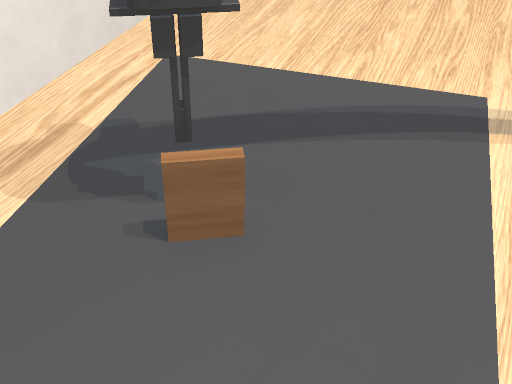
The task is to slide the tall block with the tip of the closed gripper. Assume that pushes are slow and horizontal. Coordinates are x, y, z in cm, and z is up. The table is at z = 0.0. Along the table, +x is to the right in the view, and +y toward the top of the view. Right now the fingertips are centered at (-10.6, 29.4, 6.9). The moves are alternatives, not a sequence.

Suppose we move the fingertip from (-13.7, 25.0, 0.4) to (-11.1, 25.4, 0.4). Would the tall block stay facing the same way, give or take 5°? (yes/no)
yes

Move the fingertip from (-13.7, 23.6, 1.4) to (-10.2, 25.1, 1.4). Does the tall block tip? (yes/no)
no

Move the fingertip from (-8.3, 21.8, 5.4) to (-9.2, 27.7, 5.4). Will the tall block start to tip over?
Yes

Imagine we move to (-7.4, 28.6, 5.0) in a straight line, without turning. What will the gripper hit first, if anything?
Nothing

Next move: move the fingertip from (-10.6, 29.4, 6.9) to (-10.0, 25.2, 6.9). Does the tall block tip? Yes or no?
Yes

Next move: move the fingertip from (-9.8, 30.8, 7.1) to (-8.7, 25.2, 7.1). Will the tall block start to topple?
Yes.
